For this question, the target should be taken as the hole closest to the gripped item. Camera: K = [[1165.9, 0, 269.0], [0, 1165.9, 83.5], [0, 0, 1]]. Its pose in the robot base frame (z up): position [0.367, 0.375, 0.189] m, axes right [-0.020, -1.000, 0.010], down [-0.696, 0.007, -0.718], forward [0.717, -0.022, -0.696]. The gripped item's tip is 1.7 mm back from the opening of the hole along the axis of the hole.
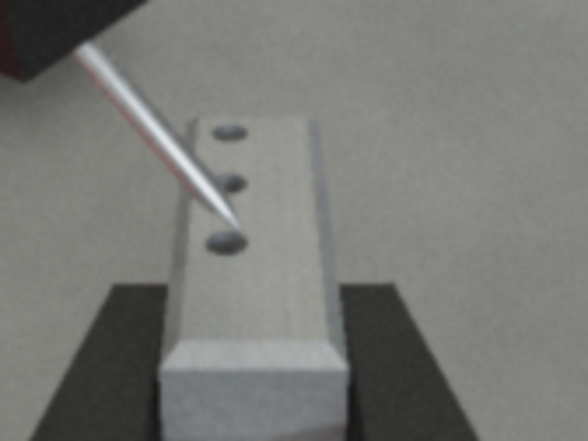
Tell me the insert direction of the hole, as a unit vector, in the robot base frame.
[-0.31, 0.00, -0.95]

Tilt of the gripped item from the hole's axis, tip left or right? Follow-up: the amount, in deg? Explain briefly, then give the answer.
Tip at [241, 230]
20 mm back along its center line: [121, 89]
If it were straight, that would be at [240, 62]
The difference has a component of 123.4 px left
At about 9.66 px/mm, that's 123.4 / 9.66 = 12.8 mm
Its tail end leans asin(12.8 / 20) = 40° that way, so its tip points right
Answer: 40° right

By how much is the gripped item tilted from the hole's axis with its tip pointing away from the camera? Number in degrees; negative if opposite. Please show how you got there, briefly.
If it were straight, the gripped item would be seen about 57° from end-on
It's seen about 85° from end-on
Its tail end leans 85 - 57 = 28° farther from the camera, so its tip points closer to the camera
Answer: -28

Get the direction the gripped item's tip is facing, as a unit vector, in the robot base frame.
[-0.53, -0.64, -0.55]

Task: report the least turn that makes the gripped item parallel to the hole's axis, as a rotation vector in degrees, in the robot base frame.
[39, -22, -13]

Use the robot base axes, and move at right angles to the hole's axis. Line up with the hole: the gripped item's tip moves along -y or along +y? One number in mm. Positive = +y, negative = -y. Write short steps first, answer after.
Move right ≈ -1.7 mm, along [0.01, -1.00, 0.00]
Move farther from the camera ≈ 0.3 mm, along [0.95, 0.01, -0.31]
y: -1.7 × -1.0 + 0.3 × 0.01 = 1.7 mm
Answer: 1.7
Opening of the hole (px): [226, 243]
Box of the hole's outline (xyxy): [204, 230, 248, 255]
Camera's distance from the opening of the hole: 12.8 cm
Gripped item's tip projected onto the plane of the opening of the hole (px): [241, 244]
